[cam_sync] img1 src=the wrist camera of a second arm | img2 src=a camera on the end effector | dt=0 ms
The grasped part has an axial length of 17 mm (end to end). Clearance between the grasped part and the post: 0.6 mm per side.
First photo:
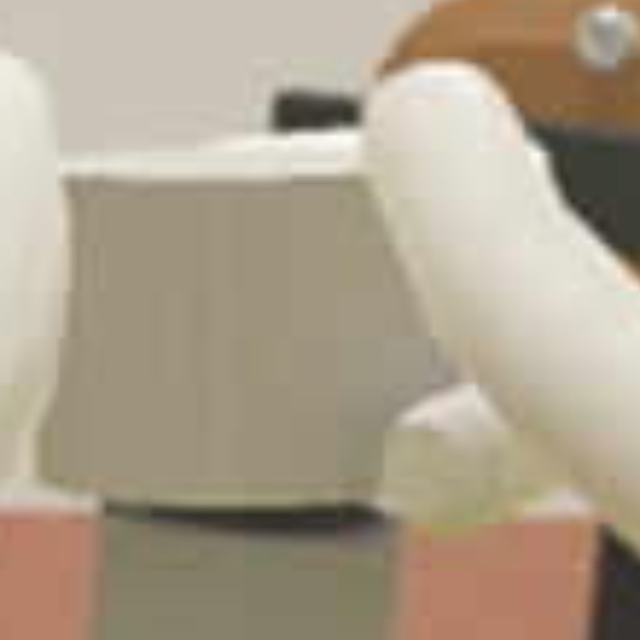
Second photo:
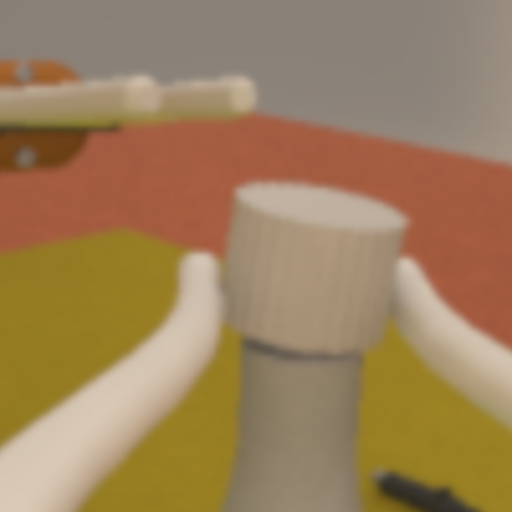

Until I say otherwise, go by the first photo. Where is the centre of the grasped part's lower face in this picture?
(249, 474)
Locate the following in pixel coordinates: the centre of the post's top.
(252, 507)
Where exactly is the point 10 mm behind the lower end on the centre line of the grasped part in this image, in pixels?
(245, 286)
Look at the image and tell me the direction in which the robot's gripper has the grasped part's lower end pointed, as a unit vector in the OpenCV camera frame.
[0.02, 1.00, 0.07]
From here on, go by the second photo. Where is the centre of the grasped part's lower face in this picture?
(300, 322)
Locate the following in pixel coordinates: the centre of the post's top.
(302, 341)
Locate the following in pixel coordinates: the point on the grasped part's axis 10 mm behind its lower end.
(312, 252)
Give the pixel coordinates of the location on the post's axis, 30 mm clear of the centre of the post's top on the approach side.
(314, 122)
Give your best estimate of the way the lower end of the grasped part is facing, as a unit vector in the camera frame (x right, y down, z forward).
[-0.15, 0.94, 0.30]
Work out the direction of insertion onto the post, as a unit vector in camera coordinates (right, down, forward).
[-0.04, 0.95, 0.30]
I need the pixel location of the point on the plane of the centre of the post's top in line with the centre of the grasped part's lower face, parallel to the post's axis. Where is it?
(299, 337)
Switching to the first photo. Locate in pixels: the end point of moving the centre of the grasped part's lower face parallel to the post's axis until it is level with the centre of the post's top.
(246, 513)
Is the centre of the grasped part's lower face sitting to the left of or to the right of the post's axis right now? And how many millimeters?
0.3 mm left
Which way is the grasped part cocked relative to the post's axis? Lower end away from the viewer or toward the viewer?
Toward
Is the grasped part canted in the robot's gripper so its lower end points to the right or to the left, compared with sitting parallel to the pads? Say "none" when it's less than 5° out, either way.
Right
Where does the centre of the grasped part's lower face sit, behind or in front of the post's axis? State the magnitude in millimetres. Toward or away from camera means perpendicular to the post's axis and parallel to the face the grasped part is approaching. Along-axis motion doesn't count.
1.6 mm in front
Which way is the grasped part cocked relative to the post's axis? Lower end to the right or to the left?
Right
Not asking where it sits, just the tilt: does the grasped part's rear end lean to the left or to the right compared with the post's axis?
Left
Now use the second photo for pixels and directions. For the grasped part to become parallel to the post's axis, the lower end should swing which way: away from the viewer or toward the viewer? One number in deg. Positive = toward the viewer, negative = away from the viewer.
0
